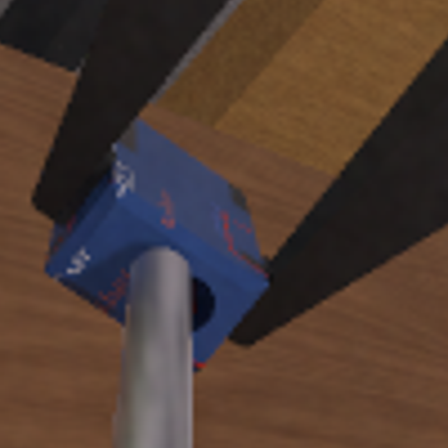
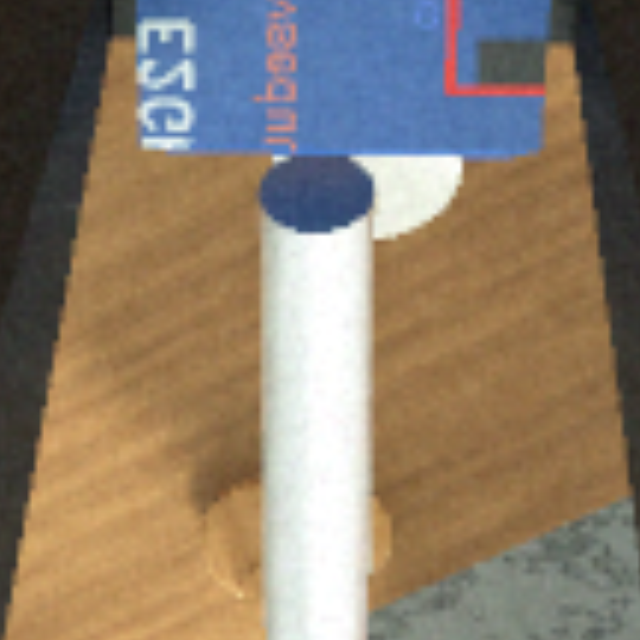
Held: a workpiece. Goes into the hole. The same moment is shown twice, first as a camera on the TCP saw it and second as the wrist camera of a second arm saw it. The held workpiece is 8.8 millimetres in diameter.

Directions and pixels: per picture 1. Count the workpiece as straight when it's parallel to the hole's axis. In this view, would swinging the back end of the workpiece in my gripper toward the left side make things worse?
Yes
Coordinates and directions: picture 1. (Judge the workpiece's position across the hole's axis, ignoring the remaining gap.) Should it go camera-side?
No.
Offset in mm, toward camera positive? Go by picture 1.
7.0 mm
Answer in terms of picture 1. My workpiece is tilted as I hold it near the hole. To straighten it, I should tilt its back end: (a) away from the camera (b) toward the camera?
b
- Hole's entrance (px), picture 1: (184, 304)
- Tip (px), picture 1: (160, 276)
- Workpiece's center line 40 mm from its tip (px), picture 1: (153, 423)
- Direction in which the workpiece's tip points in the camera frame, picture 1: [0.01, -0.39, 0.92]
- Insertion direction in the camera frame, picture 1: [-0.03, -0.33, 0.94]
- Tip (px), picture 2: (316, 191)
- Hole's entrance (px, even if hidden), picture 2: (409, 97)
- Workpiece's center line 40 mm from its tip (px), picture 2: (316, 571)
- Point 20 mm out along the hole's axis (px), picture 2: (401, 314)
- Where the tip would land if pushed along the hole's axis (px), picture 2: (318, 122)
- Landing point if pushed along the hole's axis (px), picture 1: (159, 261)
